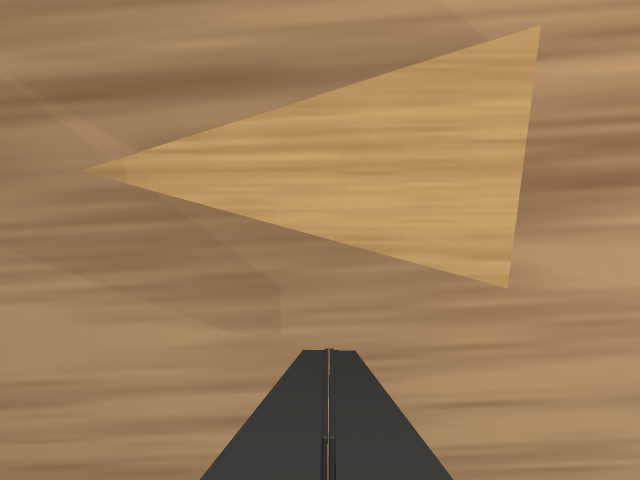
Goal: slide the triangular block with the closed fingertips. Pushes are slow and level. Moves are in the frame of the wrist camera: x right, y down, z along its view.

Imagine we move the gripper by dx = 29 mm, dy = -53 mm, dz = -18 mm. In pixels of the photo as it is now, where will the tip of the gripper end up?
(463, 152)

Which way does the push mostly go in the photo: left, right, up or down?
up

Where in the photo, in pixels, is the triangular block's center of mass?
(367, 158)

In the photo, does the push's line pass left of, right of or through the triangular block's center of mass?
Right of it

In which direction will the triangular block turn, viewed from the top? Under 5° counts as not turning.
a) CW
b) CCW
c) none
b
